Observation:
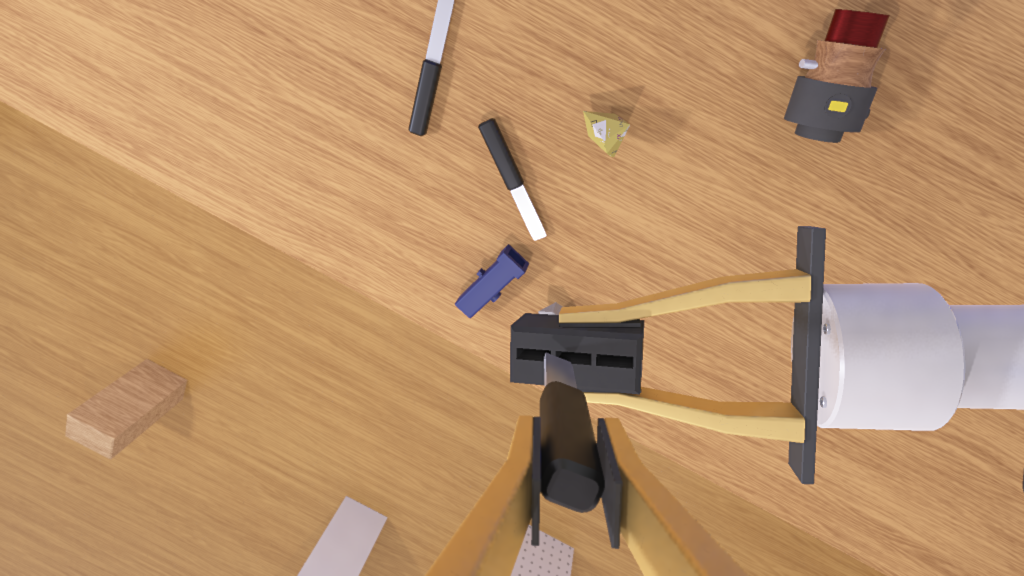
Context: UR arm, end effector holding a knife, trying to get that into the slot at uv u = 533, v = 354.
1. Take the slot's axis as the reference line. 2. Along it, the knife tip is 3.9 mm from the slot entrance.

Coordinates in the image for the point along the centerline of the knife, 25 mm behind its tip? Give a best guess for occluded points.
x=559, y=374

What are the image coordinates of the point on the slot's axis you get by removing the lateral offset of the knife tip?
x=531, y=357

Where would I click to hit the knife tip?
x=557, y=358

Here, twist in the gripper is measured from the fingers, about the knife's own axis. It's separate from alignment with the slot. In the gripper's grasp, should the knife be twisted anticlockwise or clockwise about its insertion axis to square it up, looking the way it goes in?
Anticlockwise

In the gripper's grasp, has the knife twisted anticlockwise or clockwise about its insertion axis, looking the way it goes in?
Clockwise

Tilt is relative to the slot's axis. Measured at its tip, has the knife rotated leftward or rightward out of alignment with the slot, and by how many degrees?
Leftward, 12°

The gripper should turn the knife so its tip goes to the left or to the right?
So the tip goes to the right.

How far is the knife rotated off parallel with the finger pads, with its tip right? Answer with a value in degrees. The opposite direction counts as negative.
0

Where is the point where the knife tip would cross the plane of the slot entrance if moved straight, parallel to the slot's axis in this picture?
x=559, y=356

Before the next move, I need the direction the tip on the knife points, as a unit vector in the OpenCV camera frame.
[0.05, -0.16, 0.99]

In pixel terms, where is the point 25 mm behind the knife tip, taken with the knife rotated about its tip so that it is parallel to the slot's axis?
x=547, y=373

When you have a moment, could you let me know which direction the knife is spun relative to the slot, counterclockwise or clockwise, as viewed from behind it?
Clockwise

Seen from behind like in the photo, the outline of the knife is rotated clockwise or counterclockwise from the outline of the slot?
clockwise
